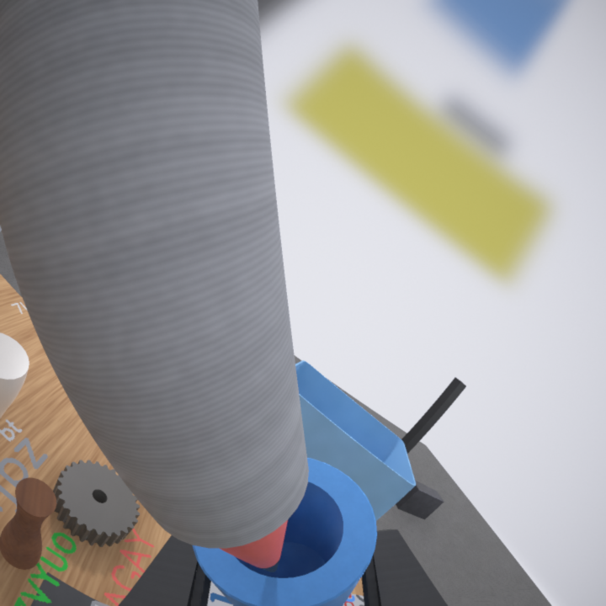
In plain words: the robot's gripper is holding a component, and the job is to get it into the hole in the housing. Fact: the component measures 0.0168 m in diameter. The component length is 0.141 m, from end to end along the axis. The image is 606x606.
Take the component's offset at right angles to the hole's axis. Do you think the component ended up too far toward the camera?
Yes

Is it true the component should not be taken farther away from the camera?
No

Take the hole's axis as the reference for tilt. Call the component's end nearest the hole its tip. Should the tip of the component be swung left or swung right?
It should be swung left.

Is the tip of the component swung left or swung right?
It's swung right.

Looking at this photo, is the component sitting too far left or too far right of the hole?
It's sitting too far left.
